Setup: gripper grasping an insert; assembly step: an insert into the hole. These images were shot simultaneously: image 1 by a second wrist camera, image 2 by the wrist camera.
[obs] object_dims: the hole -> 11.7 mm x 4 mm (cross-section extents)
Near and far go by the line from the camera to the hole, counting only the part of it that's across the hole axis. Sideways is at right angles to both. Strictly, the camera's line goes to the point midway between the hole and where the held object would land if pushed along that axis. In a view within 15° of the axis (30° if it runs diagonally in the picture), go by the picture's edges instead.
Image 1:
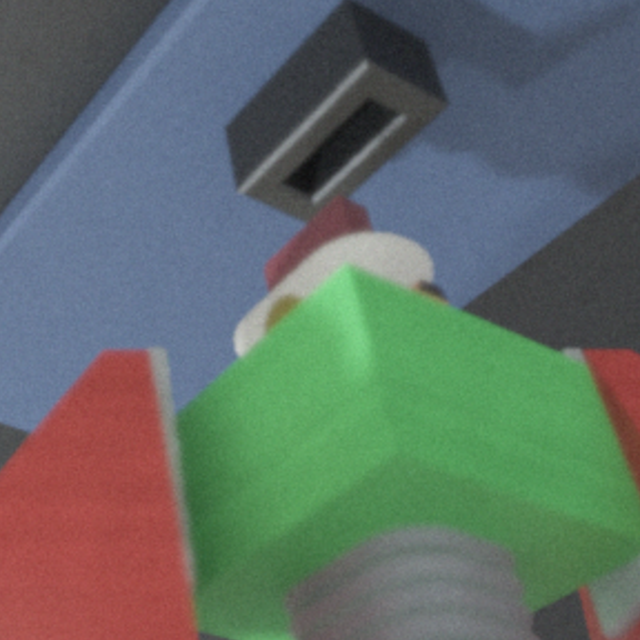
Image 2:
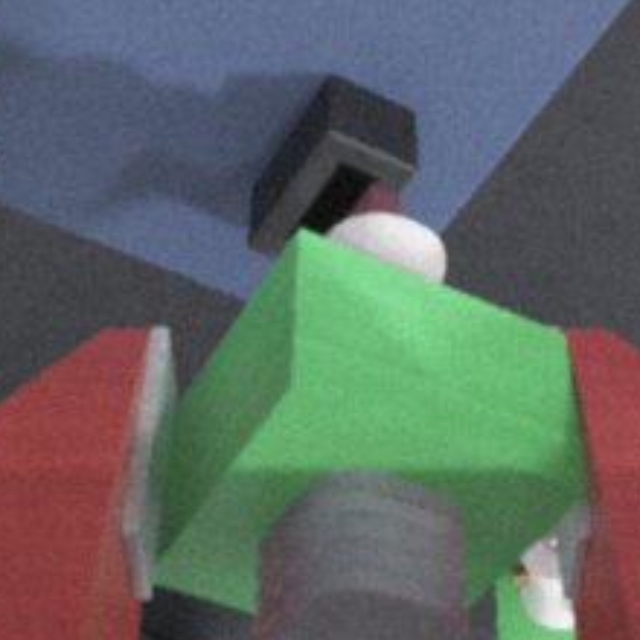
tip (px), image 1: (312,235)
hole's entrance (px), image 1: (340,152)
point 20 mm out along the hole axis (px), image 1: (384,313)
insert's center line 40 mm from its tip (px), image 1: (407,633)
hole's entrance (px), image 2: (330,211)
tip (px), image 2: (358,226)
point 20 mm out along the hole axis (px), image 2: (327,355)
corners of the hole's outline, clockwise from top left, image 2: (341,165), (376,180), (320,256), (286,242)
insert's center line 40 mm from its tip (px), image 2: (359,581)
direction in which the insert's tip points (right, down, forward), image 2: [0.00, -0.66, 0.75]
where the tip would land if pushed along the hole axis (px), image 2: (358,181)
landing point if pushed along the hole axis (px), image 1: (300,184)
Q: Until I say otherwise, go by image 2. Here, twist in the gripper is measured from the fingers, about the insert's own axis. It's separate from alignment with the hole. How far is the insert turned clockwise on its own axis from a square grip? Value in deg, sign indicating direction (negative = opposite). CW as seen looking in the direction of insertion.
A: 28.4
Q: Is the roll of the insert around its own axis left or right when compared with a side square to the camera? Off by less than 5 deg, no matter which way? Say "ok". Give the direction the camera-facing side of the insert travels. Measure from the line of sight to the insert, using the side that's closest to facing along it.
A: right
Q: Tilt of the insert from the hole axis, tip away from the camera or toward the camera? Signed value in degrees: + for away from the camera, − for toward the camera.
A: 0.0
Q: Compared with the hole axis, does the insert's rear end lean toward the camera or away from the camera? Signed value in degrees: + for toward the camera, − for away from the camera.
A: 0.0
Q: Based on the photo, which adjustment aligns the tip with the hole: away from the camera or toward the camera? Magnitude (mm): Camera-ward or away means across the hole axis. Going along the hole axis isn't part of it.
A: away, 4.1 mm
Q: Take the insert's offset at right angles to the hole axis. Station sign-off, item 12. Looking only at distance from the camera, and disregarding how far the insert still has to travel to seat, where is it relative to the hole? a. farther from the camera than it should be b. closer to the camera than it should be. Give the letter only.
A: b
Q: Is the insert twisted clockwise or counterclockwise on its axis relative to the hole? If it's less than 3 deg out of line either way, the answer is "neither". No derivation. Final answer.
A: neither
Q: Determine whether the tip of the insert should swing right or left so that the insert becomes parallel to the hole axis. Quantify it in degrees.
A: 0.0 deg
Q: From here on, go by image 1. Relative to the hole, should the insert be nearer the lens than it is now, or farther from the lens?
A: Nearer
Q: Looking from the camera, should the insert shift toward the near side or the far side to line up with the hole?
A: Near side
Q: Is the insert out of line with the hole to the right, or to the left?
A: left
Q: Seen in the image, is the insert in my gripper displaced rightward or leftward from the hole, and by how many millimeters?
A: Leftward, 4.2 mm
